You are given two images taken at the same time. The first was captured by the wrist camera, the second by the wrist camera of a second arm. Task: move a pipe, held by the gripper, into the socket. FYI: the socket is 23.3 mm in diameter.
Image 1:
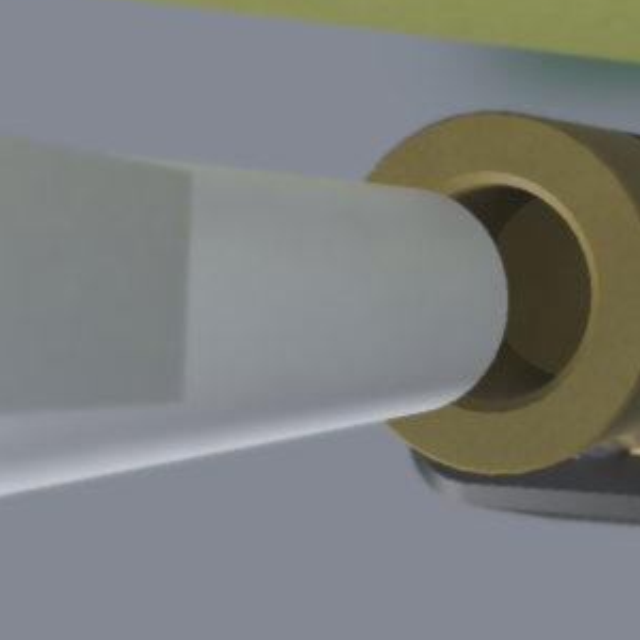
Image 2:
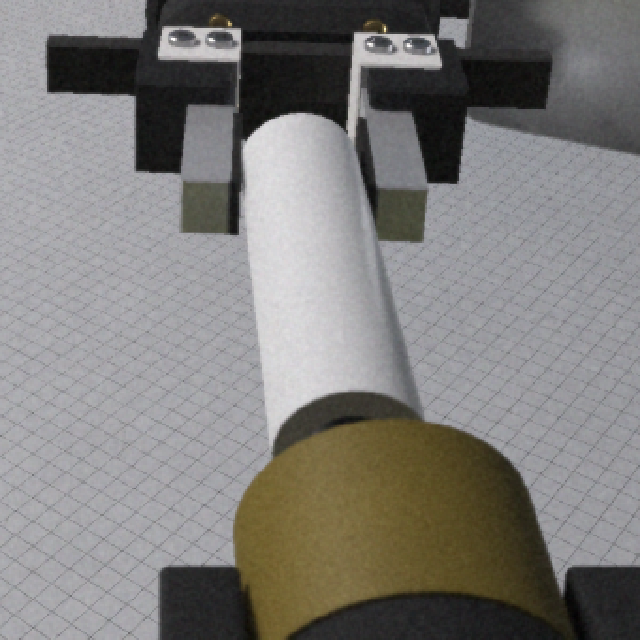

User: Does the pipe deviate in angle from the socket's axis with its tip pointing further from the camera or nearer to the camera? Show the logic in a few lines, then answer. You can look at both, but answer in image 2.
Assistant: Tip at (350, 452)
50 mm back along its center line: (313, 245)
If it were straight, that would be at (314, 238)
The difference has a component of 6.8 px further from the camera
At about 4.7 px/mm, that's 6.8 / 4.7 = 1.4 mm
Its tail end leans asin(1.4 / 50) = 2° that way, so its tip points nearer to the camera
So: nearer
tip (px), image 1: (406, 299)
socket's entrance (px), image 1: (485, 292)
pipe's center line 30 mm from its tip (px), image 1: (221, 307)
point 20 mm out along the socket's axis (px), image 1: (393, 301)
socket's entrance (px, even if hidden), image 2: (381, 527)
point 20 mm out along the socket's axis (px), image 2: (361, 418)
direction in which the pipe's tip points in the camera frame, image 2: [0.00, 0.48, -0.88]
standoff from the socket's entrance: 13.2 mm
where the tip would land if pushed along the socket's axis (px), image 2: (363, 526)
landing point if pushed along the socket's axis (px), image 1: (465, 293)
